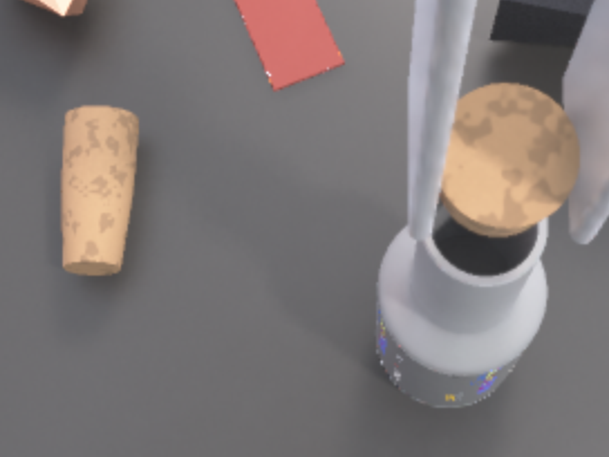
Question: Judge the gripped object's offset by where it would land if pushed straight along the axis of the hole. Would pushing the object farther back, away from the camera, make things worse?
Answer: Yes

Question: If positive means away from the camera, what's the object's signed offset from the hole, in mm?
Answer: +2 mm

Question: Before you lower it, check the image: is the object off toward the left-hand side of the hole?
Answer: Yes

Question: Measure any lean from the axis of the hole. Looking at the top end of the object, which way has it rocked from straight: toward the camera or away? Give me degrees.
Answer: Toward the camera, 11°

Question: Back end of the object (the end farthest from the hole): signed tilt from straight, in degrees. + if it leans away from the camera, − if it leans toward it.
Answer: -11°

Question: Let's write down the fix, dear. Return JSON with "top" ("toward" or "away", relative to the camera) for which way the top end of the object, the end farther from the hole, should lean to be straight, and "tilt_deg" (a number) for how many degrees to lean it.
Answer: {"top": "away", "tilt_deg": 11}
